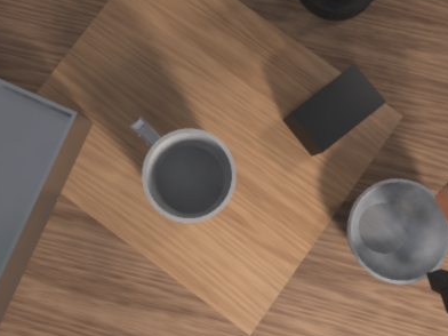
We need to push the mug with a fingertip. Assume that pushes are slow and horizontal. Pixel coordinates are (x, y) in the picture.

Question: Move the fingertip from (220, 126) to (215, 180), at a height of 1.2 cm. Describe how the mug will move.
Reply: It slides, and turns clockwise by about 35° (seen from above).

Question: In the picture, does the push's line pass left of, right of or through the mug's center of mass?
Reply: Right of it

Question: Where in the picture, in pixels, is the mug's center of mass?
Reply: (185, 173)
